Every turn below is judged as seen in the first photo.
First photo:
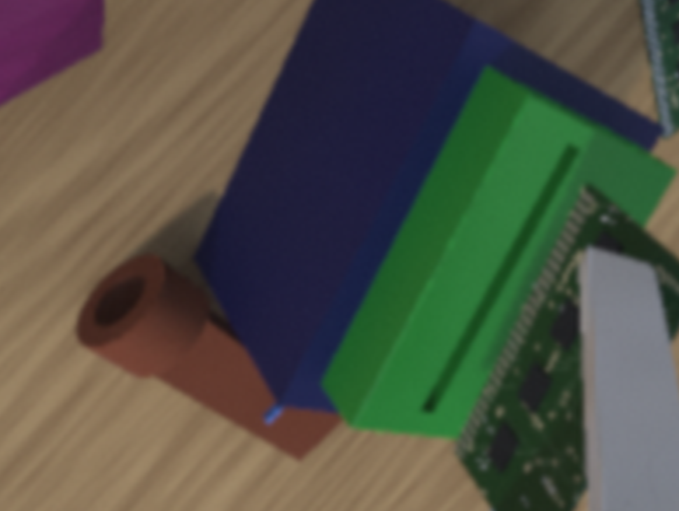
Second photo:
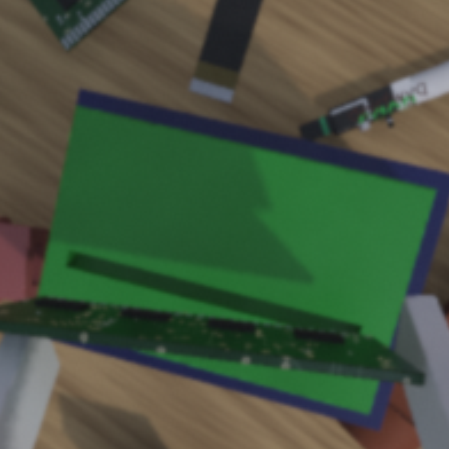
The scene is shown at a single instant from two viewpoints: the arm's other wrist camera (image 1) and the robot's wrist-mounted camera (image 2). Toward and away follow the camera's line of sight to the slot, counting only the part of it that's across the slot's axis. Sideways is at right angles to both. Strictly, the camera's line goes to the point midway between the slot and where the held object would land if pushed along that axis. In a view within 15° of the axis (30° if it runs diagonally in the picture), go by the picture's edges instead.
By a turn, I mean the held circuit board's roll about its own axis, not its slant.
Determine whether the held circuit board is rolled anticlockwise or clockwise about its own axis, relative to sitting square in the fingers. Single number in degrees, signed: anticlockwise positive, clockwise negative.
-9

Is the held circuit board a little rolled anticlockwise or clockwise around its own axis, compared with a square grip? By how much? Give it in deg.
clockwise, 9°
